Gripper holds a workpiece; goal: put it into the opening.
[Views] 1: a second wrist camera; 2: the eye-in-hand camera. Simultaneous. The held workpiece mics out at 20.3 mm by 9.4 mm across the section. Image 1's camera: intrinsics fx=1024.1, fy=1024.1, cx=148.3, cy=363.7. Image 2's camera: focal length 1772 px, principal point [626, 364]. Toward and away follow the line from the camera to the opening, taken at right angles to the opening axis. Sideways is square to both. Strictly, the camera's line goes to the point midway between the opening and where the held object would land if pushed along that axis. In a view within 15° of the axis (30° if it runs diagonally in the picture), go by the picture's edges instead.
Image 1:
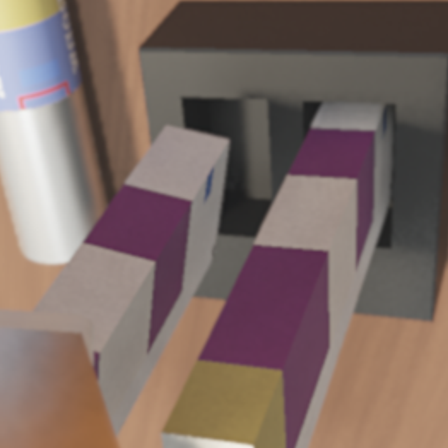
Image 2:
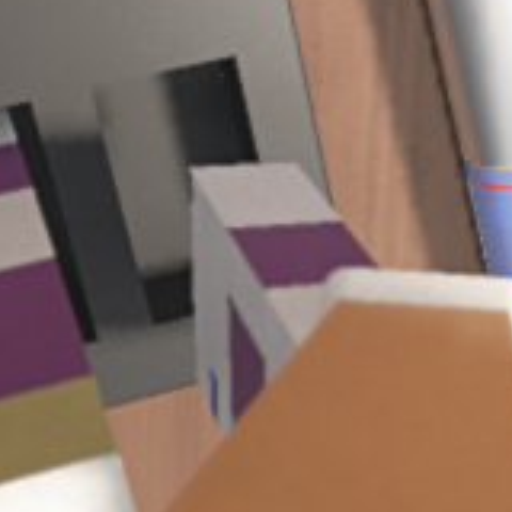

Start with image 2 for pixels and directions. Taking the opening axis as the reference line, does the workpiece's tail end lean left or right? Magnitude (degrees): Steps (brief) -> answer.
Tip at [245, 272]
10 mm back along its center line: [268, 310]
If it were straight, that would be at [268, 310]
The difference has a component of 0.0 px left
At about 11.73 px/mm, that's 0.0 / 11.73 = 0.0 mm
Its tail end leans asin(0.0 / 10) = 0° that way
Answer: 0°

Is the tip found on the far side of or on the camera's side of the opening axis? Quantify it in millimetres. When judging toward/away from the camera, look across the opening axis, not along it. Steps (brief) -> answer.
Image 2: tip at [245, 272], opening at [193, 193]
Image 1: tip at [190, 193], opening at [228, 170]
Let g be the gap along the axis, d the offset away from image 2's camera, and s the offset to the right in image 2
s ≈ 0.4 mm
In image 2 it looks 8.4 mm out along the axis: 0.33 g + 0.94 d = 8.4
In image 1 it looks 5.7 mm out along the axis: 0.54 g - 0.58 d + 0.61 s = 5.7
Solving: g = 14.3 mm, d = 3.9 mm
Answer: 3.9 mm to the far side

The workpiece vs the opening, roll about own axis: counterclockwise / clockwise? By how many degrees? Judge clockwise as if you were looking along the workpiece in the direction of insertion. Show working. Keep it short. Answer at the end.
Across its tip, its midline runs from [193, 276] to [296, 269]
Matched to the opening, that would run from [194, 286] to [295, 259]
So it's rolled about 11° clockwise
Answer: 11° clockwise
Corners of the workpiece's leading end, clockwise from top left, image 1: [166, 125], [229, 139], [213, 257], [156, 242]
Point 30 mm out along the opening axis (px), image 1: [169, 272]
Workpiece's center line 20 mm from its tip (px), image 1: [145, 266]
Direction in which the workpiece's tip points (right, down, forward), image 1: [0.33, -0.61, 0.72]
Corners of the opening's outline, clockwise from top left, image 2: [89, 87], [235, 54], [289, 290], [153, 326]
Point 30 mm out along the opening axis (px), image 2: [256, 298]
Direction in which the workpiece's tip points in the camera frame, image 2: [-0.38, -0.37, 0.85]
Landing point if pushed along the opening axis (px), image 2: [216, 224]
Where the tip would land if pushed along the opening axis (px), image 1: [218, 148]
